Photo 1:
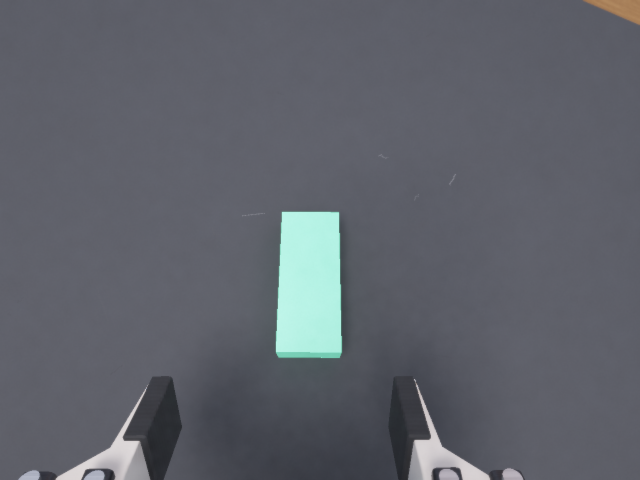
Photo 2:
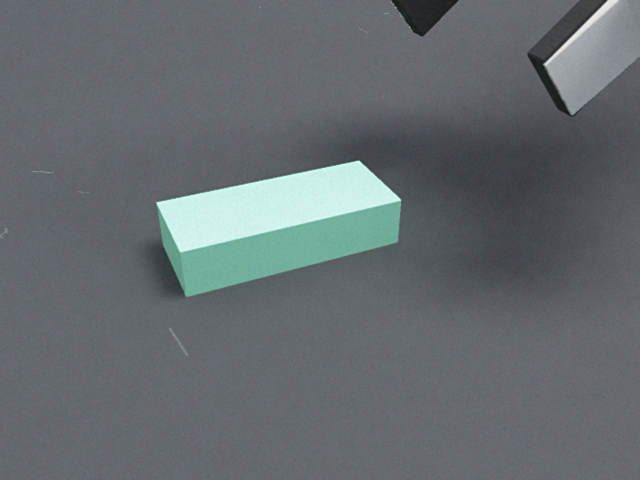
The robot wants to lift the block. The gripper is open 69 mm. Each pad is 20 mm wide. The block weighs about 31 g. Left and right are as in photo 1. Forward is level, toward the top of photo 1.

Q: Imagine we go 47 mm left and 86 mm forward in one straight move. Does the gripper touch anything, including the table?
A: No.
